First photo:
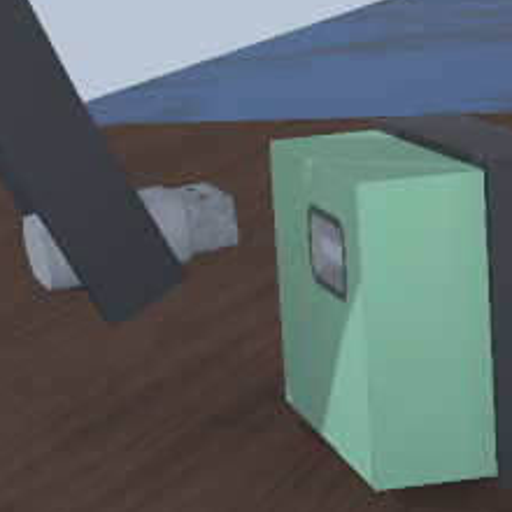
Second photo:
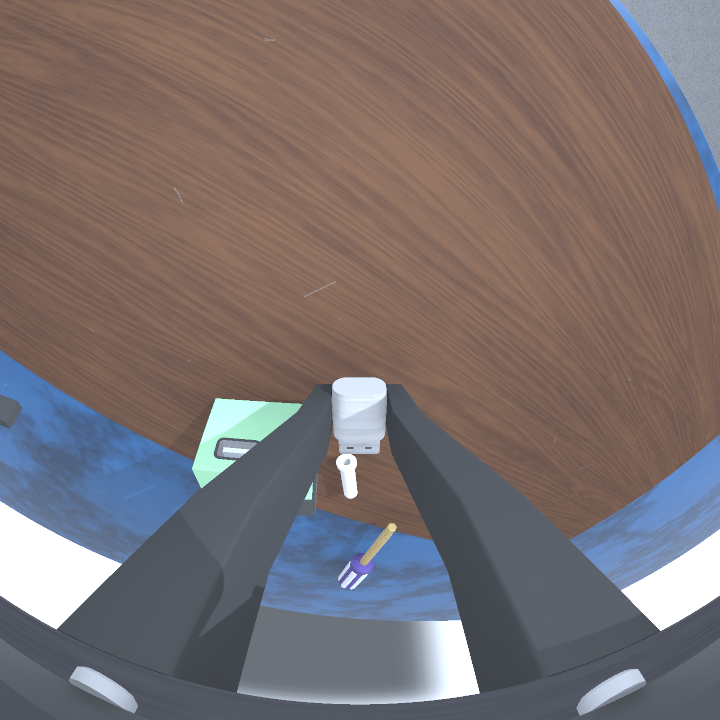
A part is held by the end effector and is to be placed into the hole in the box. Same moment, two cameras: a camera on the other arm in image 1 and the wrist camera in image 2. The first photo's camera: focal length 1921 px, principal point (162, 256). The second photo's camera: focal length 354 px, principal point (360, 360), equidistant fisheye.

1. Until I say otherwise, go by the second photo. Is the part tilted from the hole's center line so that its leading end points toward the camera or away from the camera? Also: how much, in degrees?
toward, 6°
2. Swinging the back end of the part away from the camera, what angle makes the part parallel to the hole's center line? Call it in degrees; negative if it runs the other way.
-6
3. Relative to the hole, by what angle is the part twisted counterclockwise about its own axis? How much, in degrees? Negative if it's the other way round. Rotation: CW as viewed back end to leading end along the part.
-2
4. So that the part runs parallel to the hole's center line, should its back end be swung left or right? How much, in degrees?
right, 4°
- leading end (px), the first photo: (222, 212)
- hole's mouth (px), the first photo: (326, 251)
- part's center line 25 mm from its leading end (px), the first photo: (54, 248)
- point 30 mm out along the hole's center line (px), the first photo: (83, 277)
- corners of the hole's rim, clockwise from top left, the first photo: (309, 211), (341, 229), (345, 294), (313, 271)
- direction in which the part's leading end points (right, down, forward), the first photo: [0.95, -0.21, 0.22]
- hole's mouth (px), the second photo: (237, 449)
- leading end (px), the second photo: (359, 447)
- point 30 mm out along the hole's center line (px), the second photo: (222, 390)
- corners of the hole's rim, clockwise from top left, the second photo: (220, 439), (258, 442), (255, 459), (215, 455)
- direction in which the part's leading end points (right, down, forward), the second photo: [0.00, 0.84, 0.55]
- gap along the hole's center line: 3.8 mm
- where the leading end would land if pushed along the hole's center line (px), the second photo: (358, 453)
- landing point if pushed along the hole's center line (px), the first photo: (247, 209)
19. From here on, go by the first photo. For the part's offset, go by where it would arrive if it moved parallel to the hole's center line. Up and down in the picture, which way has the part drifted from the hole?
Up
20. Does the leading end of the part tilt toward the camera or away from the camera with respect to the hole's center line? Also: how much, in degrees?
away, 4°
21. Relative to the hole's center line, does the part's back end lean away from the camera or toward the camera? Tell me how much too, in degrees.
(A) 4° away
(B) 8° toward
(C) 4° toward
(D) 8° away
C
